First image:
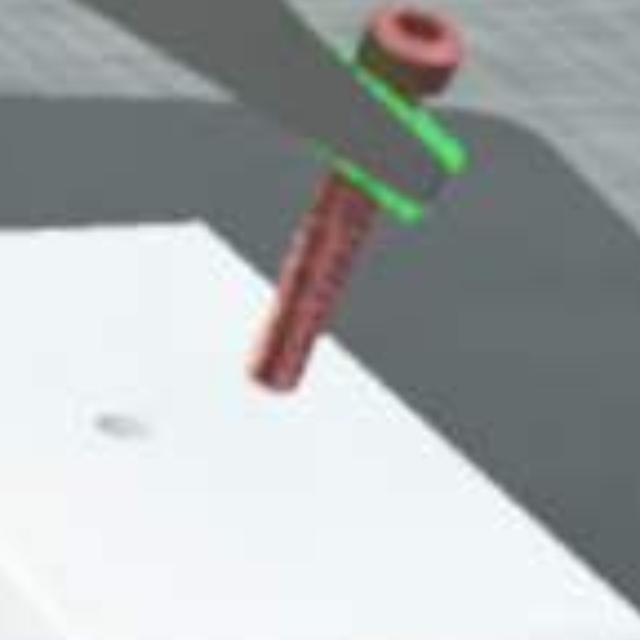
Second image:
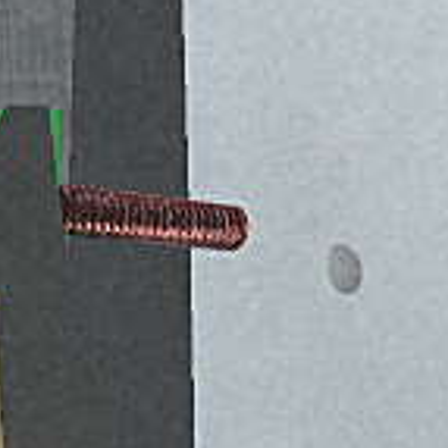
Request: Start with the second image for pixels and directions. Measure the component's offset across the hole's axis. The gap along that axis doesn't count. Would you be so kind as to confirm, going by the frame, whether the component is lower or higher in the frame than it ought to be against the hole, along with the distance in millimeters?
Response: Higher, 7.7 mm
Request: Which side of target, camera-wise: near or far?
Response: Far.
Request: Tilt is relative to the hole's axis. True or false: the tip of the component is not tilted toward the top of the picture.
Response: True
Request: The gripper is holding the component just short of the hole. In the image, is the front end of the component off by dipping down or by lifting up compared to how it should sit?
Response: down
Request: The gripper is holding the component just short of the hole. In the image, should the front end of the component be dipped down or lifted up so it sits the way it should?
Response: up
